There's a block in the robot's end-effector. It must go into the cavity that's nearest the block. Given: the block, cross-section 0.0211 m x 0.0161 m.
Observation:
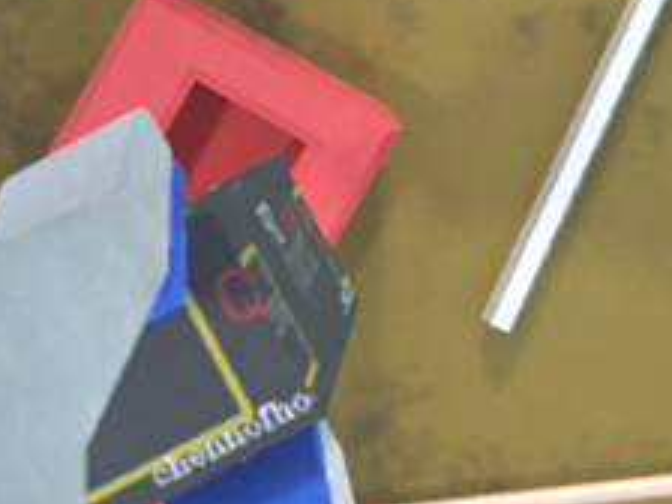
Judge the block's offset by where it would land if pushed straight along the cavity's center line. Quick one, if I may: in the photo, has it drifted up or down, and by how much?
Up, 2 mm
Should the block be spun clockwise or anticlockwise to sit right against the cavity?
anticlockwise
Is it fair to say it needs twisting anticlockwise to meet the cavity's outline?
Yes
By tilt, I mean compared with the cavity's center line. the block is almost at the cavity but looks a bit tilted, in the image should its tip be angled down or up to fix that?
its tip should be angled up.
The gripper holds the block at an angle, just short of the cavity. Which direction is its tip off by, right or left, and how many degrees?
Right, 7 degrees
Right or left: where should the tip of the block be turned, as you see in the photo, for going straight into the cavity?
left
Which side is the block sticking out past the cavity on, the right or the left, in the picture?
right
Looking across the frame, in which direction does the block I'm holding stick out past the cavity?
To the right.
